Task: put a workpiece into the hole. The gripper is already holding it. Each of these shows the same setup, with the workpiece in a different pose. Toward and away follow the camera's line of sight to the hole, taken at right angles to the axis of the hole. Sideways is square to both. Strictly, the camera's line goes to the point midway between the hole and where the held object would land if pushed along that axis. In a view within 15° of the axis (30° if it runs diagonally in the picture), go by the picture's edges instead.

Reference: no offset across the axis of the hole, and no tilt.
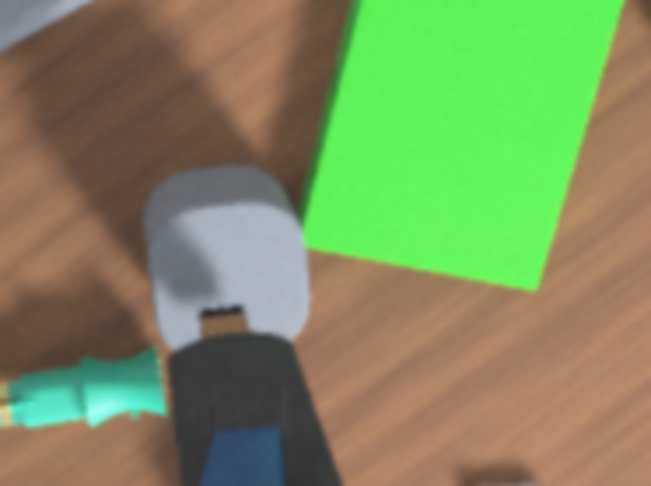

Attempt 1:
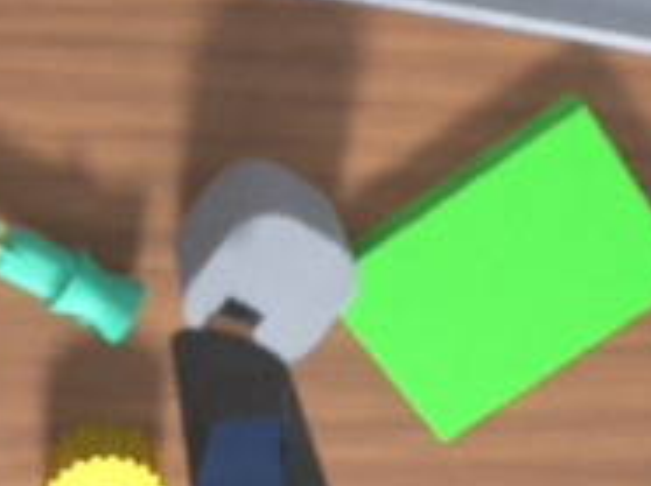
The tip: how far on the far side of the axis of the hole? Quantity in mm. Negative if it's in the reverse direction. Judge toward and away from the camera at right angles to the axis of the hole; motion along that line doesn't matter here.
-3.5

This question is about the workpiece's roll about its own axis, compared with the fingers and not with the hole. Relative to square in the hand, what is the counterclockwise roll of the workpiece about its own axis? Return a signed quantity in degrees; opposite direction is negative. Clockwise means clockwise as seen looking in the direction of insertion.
-27.5

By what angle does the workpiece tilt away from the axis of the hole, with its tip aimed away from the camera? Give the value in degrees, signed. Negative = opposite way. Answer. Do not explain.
+9.3

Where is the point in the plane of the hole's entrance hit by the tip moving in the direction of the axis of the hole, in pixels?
(219, 305)

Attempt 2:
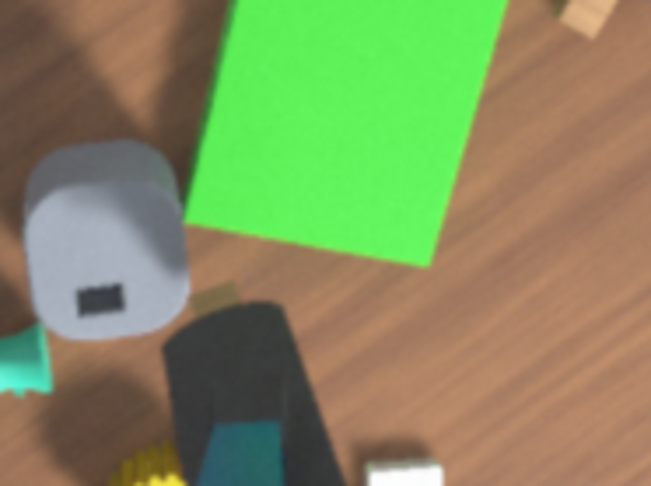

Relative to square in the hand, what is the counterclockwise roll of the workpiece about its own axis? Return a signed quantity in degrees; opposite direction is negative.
+13.8

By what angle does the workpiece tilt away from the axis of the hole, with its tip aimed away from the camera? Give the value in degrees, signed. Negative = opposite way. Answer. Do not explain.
-3.7

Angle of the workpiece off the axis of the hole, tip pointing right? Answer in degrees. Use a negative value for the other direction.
-0.7

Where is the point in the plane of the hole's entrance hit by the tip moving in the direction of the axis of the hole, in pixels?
(212, 290)

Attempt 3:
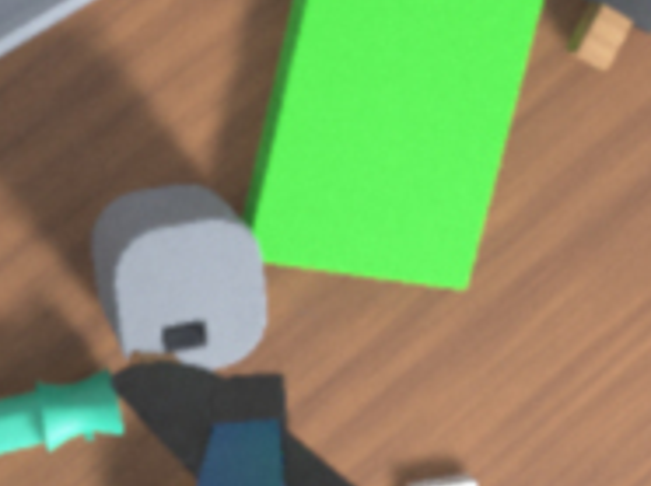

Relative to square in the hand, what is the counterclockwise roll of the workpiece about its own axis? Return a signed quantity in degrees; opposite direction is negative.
-19.2

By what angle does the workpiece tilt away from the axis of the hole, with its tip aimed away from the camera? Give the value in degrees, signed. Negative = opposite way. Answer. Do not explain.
+1.1

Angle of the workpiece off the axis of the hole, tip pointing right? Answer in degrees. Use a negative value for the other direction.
-8.3

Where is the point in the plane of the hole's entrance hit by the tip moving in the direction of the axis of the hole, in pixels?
(138, 344)

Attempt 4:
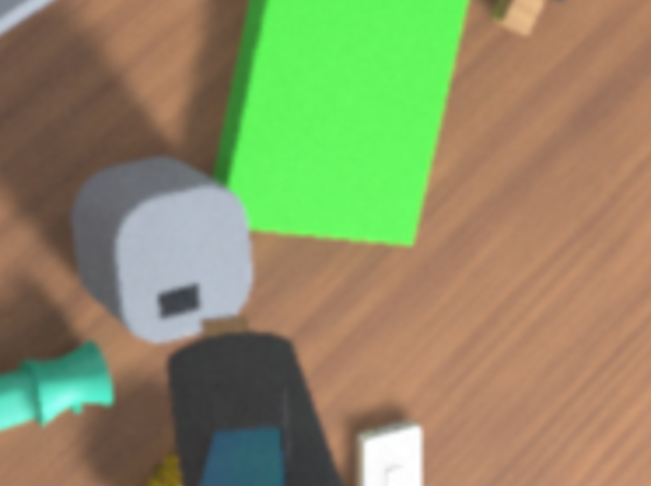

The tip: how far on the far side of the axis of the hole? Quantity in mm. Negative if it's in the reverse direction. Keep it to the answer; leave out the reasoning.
-1.7

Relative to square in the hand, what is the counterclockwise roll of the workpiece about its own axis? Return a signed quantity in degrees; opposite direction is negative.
0.0

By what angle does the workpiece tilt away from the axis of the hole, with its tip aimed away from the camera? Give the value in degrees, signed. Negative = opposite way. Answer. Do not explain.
+14.7

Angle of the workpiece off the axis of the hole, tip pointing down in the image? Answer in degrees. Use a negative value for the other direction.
-14.6

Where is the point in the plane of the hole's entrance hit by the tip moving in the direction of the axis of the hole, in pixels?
(176, 293)

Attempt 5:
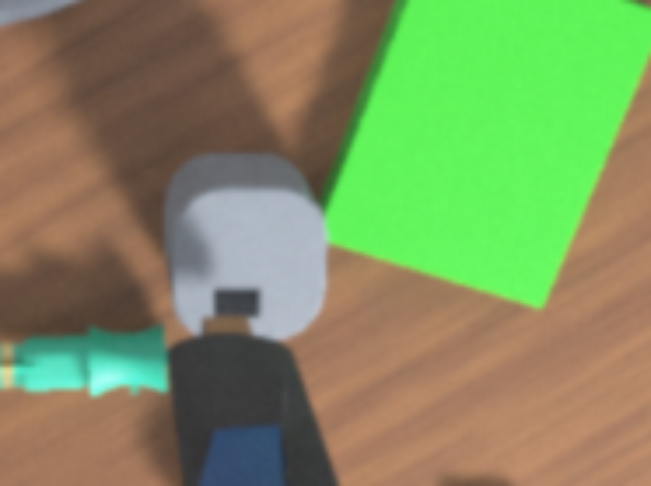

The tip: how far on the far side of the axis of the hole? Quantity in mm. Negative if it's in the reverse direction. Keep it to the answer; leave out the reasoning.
+2.0

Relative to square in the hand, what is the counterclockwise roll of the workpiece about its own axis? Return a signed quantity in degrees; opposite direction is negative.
-9.7

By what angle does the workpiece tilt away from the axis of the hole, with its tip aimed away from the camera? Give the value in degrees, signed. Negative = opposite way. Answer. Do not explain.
0.0

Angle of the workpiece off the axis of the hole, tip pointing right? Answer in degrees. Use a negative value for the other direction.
0.0

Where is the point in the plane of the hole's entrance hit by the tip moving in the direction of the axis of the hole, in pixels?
(221, 316)

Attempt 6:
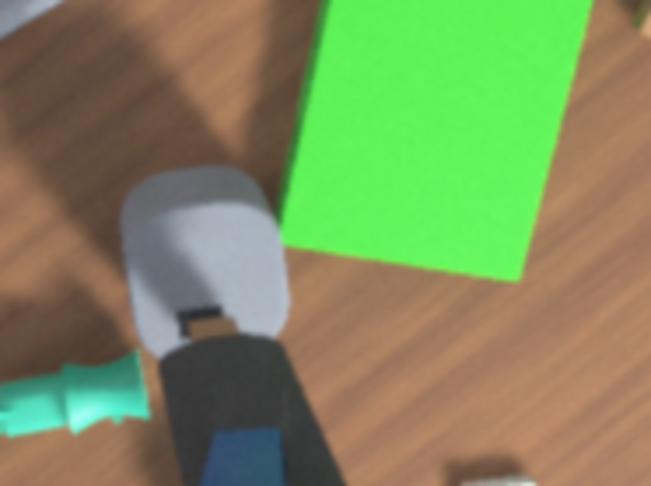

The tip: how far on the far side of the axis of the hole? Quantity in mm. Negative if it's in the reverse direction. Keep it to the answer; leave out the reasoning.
+1.4

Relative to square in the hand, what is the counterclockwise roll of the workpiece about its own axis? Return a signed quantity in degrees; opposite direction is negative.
0.0

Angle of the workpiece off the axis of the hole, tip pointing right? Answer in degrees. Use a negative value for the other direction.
-1.9

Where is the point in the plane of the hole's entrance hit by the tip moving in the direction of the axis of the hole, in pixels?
(211, 326)

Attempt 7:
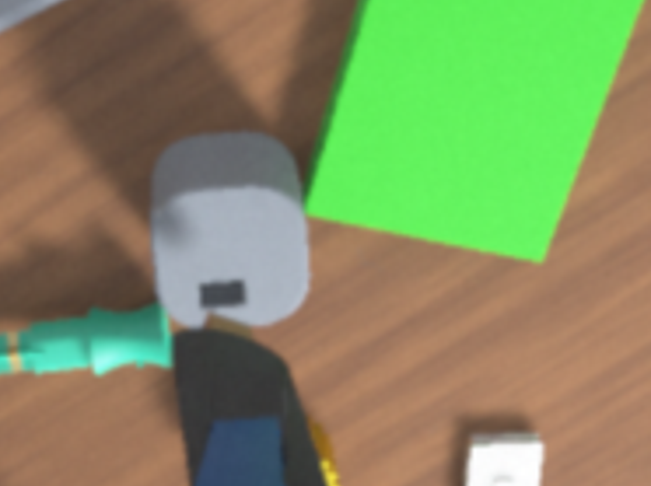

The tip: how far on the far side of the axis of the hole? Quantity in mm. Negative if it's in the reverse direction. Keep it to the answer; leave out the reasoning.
+1.8

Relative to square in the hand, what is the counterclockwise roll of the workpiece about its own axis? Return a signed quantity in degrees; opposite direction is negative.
-26.4

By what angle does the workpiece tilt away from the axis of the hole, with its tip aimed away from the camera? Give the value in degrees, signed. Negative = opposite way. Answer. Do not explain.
+9.6

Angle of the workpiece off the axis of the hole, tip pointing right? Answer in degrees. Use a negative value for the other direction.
-4.0

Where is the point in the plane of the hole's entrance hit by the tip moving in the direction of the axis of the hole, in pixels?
(222, 302)
